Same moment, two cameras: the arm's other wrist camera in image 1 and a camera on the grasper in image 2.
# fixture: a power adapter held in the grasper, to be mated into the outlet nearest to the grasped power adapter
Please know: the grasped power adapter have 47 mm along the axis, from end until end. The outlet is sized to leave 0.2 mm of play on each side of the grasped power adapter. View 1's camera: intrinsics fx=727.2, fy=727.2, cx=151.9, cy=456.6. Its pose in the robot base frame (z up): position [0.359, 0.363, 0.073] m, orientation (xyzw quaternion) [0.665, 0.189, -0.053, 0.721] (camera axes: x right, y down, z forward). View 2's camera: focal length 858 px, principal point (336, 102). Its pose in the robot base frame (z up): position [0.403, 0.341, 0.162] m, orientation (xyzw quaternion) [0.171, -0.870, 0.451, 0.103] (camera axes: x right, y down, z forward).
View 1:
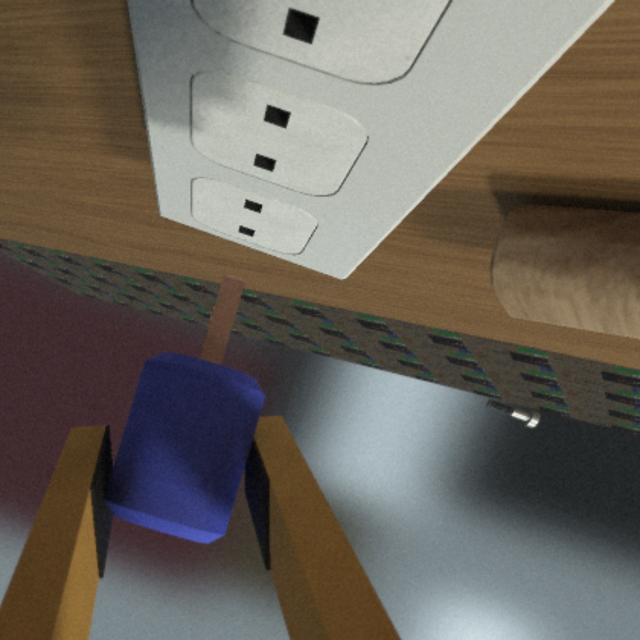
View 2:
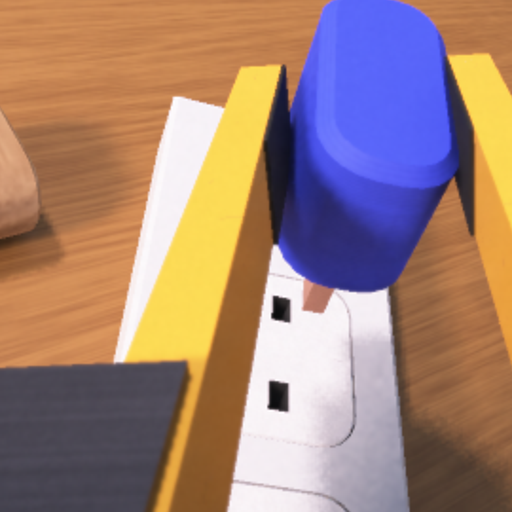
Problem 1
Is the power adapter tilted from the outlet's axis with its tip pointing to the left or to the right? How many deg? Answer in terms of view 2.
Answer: Right, 2.3 deg

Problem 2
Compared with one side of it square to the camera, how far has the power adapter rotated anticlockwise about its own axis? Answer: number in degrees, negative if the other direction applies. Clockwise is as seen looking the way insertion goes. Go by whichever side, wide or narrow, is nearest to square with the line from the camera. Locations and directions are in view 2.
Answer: 15.7

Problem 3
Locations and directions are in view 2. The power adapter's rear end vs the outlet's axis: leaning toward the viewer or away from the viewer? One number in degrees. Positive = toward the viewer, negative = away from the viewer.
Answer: 4.7

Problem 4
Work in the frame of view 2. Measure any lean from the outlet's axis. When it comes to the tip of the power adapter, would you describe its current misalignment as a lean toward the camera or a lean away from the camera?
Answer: Away

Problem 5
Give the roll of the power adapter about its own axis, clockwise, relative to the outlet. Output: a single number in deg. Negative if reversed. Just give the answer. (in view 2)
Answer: 1.3

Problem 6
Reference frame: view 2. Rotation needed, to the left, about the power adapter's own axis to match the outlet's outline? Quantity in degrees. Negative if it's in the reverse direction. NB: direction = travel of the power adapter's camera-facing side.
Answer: -1.3

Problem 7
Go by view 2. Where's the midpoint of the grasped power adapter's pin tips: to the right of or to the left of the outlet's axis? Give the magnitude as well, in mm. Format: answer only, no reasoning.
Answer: Left, 3 mm
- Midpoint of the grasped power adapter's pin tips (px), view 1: (227, 295)
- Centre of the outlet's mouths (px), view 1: (270, 141)
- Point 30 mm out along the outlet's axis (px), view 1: (216, 287)
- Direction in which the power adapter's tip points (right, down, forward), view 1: [0.28, -0.96, 0.02]
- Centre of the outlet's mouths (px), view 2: (280, 350)
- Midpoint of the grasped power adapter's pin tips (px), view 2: (314, 252)
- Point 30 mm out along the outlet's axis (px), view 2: (326, 259)
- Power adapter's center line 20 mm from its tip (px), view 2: (343, 183)
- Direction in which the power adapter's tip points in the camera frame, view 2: [-0.27, 0.72, 0.63]
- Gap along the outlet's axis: 31 mm
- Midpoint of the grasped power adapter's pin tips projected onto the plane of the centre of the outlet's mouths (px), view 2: (268, 345)
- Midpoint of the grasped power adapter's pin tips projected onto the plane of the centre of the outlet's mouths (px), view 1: (282, 147)
